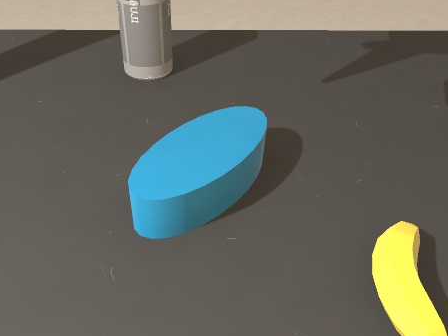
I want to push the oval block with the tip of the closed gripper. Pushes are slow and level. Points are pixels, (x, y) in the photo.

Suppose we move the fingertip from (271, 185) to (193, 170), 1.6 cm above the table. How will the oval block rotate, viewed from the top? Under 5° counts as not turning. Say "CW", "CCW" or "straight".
straight
